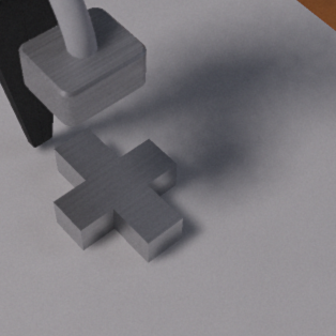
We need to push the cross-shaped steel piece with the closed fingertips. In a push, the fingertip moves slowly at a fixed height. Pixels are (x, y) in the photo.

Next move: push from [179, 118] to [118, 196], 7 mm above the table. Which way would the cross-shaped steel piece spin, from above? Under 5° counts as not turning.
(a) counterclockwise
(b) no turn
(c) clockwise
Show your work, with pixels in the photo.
In the photo, it goes mostly down.
The center of mass is at [117, 193].
The push's line passes through the center of mass.
Pushing down, through the center of mass, slides it with almost no turn.
Answer: b
